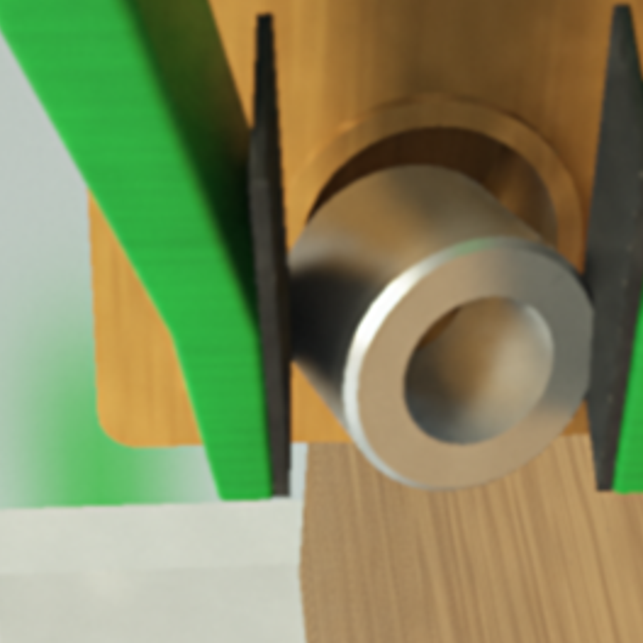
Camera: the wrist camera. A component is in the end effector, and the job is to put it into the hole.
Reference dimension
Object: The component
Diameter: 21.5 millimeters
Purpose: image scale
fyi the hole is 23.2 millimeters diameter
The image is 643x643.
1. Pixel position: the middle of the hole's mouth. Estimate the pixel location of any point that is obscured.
[430, 249]
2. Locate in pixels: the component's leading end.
[399, 289]
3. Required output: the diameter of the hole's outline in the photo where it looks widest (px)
261 px
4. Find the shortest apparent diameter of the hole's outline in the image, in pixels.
230 px
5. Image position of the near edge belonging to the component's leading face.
[365, 177]
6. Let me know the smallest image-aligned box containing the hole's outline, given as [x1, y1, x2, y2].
[301, 127, 558, 361]
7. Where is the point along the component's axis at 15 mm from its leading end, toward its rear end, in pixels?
[473, 367]
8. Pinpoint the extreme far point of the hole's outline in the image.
[461, 355]
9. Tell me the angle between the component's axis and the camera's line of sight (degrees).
33°
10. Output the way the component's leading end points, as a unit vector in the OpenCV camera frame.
[-0.35, -0.51, 0.78]
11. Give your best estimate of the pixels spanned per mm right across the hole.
11.3
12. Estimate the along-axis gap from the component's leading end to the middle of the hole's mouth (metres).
0.011 m
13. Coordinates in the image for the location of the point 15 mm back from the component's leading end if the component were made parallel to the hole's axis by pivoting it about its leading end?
[425, 381]
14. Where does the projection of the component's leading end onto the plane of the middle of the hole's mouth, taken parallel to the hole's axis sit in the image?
[382, 228]
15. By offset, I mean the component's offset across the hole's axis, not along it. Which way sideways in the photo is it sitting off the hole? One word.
left
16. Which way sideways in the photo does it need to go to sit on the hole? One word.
right
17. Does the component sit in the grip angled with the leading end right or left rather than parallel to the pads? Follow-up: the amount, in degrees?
left, 21°
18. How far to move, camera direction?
3 mm away from the camera.
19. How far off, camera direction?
3 mm too close to the camera.
